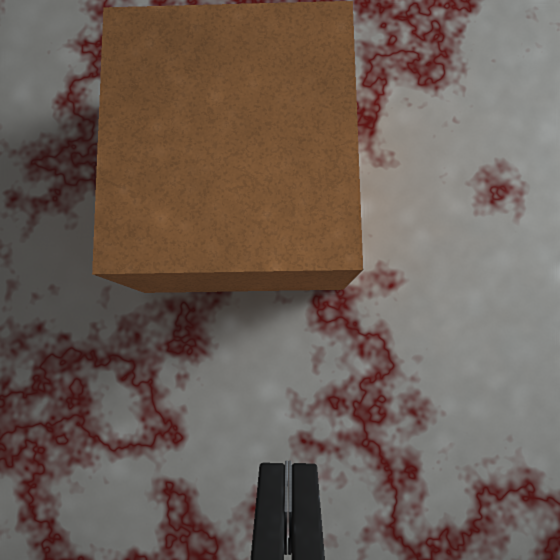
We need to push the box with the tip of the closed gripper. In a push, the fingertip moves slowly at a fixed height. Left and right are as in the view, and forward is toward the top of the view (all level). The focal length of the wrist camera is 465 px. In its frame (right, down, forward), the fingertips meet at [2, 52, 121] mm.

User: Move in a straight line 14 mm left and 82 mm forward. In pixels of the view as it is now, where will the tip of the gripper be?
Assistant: [237, 177]

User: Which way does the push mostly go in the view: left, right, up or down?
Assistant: up

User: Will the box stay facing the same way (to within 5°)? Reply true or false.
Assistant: true
